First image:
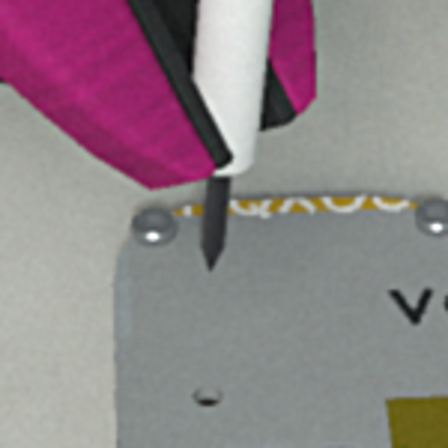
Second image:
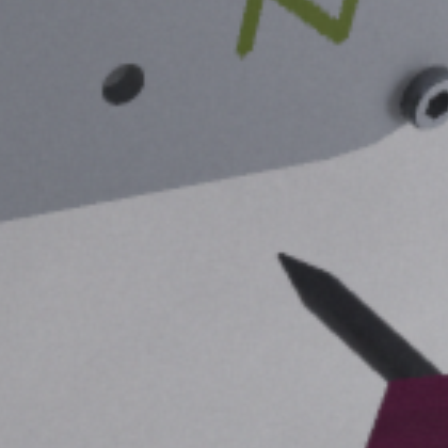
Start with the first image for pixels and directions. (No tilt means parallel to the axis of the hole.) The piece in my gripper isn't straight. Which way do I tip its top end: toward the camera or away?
Away from the camera.
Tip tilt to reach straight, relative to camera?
3° toward the camera.
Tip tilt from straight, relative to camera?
3° away from the camera.
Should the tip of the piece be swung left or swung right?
It should be swung right.
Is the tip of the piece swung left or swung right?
It's swung left.
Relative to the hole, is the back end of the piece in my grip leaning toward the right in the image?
Yes
